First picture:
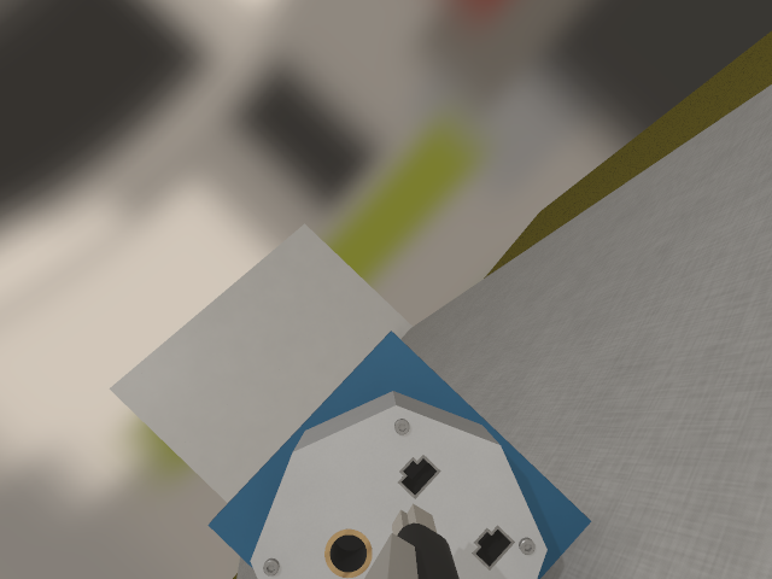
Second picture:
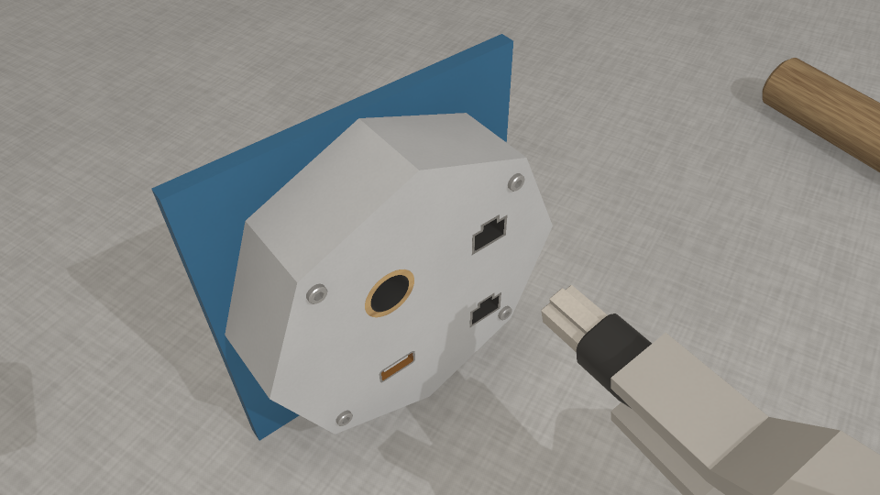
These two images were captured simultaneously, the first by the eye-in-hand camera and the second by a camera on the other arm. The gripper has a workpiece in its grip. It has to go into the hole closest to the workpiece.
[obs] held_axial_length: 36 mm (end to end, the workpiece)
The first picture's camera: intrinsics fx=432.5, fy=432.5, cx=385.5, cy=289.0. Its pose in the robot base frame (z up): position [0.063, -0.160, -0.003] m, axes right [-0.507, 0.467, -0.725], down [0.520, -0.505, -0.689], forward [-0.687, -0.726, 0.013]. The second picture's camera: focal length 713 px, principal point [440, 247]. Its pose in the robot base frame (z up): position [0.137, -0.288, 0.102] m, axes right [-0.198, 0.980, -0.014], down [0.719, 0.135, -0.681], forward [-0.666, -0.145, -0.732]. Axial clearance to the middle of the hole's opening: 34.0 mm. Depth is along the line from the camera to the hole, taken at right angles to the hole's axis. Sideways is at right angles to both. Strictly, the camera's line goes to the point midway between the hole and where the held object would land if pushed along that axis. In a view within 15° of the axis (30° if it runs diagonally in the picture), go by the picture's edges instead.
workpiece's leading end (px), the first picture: [412, 526]
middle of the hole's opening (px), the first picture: [419, 476]
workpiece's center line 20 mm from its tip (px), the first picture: [419, 567]
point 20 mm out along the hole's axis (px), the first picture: [425, 500]
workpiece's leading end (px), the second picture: [556, 303]
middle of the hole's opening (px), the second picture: [489, 235]
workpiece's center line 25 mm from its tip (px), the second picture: [623, 361]
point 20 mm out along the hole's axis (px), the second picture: [533, 273]
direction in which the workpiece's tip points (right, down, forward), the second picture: [-0.61, -0.57, 0.54]
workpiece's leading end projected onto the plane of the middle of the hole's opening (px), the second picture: [478, 234]
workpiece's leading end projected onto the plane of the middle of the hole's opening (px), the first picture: [404, 480]
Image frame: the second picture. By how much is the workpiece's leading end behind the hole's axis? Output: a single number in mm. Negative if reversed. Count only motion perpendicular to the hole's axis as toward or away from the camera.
-5
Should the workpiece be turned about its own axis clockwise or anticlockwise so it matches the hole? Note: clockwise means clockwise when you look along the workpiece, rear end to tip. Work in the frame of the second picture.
clockwise
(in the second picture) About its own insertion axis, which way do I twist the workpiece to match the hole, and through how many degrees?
Clockwise, through 13 degrees.
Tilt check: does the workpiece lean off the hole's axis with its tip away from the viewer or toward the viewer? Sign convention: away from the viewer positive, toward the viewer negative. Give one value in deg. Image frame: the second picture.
0
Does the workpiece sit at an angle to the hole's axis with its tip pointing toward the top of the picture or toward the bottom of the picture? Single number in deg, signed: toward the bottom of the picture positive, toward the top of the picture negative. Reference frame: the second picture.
0
